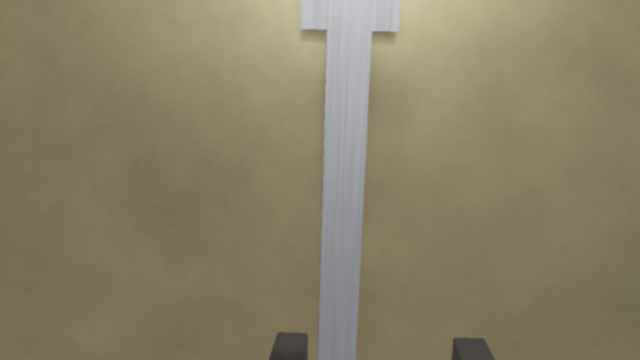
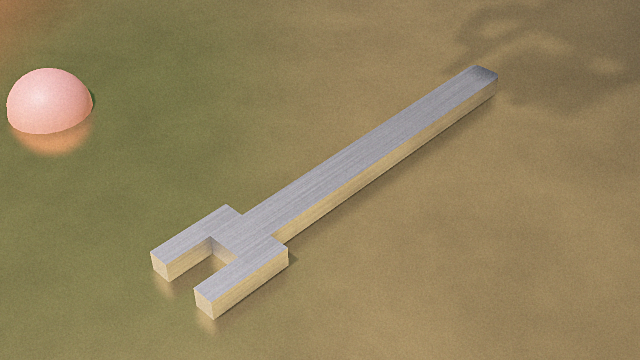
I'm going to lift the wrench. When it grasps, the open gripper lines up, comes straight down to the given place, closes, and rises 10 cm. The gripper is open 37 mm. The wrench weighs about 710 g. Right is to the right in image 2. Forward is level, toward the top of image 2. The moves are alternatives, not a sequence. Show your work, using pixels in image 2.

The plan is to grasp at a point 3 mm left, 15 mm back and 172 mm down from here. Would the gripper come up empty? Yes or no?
Open fingertips: [309, 162] and [356, 189]
Their height above the table: 10 mm
Way in: clear.
The fingers overlap it by 3 mm from their tips.
Width at the pads: 22 mm
Once gripped, the pads press on it head-on.
Weight: about 710 g
Center of mass: [344, 174], 9 mm horizontally from the middle of where it's gripped
The pads can hold that.
Answer: No

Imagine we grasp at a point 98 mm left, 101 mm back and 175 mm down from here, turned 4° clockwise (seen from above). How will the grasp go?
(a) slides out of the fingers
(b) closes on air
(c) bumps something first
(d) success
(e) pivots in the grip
Open fingertips: [125, 271] and [166, 312]
Their height above the table: 6 mm
Way in: clear.
Between the pads: nothing. They close 9 mm to the side of it.
Answer: b
